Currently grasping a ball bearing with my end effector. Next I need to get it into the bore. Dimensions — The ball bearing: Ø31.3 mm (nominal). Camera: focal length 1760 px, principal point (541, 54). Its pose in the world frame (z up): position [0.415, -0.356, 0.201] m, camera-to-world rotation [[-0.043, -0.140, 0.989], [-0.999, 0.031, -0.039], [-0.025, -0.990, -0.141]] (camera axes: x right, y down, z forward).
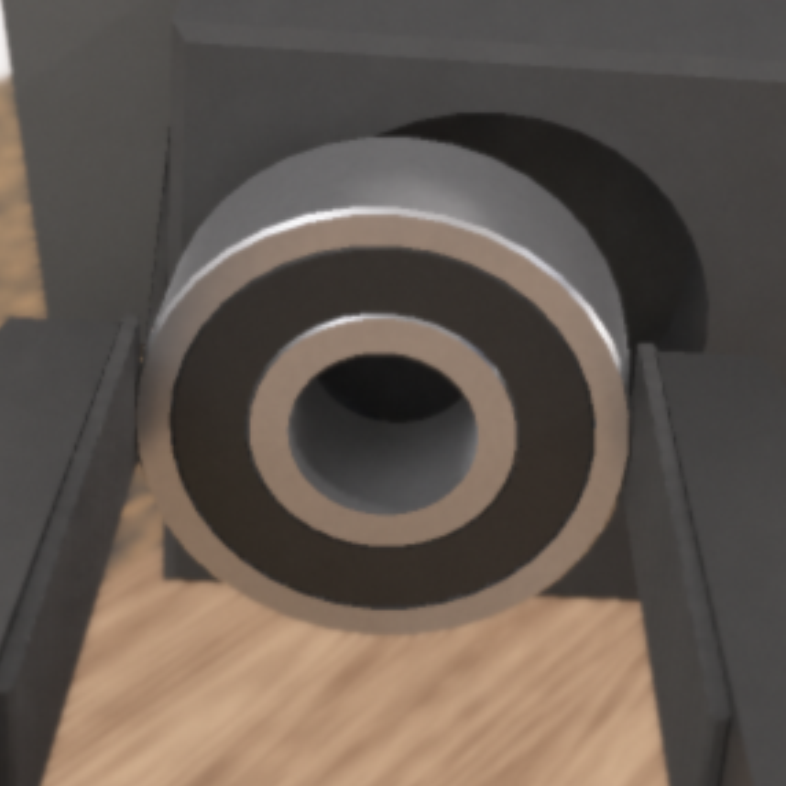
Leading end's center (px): (395, 347)
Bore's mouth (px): (481, 324)
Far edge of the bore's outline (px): (476, 518)
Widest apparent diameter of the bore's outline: 456 px
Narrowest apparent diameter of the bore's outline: 403 px
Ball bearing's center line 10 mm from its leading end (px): (383, 430)
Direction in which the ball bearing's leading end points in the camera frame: [0.00, -0.36, 0.93]
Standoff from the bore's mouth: 2.0 mm
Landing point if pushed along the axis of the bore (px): (396, 333)
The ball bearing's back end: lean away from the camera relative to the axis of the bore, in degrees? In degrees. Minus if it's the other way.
1
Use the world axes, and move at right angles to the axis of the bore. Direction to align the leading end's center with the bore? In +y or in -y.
-y
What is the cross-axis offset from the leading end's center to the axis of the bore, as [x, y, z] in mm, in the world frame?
[-0.1, -5.9, 0.5]
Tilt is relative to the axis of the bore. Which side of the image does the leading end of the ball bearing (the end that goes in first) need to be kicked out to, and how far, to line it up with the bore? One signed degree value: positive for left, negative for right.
3°
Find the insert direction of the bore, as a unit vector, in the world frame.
[0.98, 0.00, 0.21]
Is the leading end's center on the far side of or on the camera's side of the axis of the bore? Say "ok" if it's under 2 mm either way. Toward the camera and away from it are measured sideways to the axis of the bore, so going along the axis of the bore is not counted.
ok
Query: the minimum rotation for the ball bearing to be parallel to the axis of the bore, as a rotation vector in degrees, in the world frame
[-1, 1, 3]
